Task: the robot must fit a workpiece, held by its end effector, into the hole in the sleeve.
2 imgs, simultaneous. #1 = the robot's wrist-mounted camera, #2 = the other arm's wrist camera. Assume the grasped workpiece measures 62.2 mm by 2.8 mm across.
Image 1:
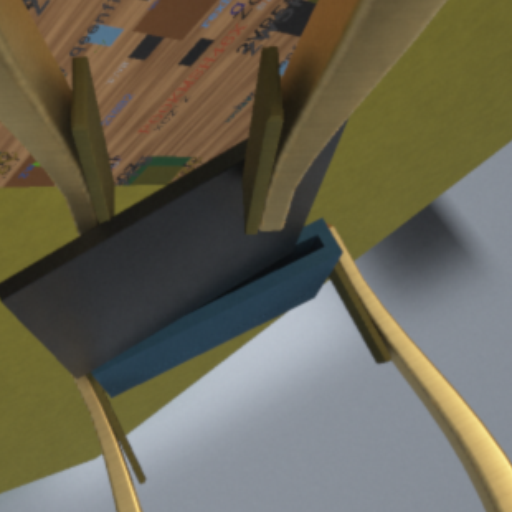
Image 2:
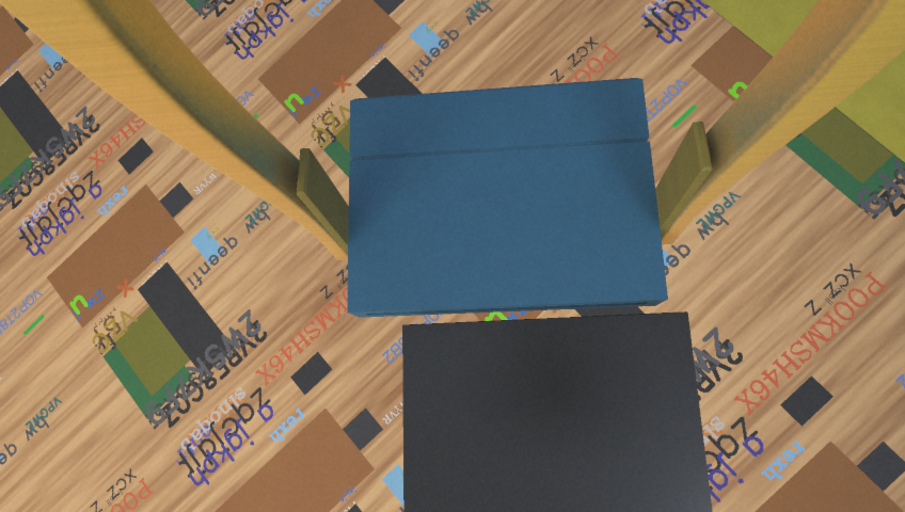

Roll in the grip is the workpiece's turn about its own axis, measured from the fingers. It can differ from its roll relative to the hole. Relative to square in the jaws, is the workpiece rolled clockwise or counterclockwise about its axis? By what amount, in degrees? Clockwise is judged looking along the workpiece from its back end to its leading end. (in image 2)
counterclockwise, 29.9°
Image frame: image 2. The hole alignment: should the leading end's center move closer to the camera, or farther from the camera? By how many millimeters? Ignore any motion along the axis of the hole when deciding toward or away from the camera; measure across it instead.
farther, 0.7 mm
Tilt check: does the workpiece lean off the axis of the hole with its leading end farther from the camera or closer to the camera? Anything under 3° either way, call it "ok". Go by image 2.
ok
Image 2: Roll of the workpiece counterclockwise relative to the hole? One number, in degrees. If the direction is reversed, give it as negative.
4.5
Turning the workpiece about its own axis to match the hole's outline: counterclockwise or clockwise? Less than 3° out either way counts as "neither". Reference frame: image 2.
clockwise
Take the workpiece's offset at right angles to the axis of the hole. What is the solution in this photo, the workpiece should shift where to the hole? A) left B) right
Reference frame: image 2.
A
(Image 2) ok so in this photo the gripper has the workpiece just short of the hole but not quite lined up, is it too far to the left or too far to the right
too far to the right
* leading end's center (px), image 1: (182, 310)
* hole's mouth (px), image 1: (209, 295)
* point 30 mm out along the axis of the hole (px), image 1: (211, 264)
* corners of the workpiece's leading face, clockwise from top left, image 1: (71, 370), (286, 242), (293, 251), (77, 379)
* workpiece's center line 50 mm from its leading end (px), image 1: (180, 256)
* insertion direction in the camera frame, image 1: [0.11, 0.28, 0.95]
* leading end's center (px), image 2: (539, 319)
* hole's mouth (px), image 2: (503, 309)
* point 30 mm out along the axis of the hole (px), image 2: (510, 448)
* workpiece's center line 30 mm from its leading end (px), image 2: (548, 461)
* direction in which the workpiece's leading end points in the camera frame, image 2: [-0.03, -0.97, 0.22]
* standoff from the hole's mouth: 2.7 mm
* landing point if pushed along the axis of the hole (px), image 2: (538, 307)
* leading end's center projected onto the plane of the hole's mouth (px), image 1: (183, 312)
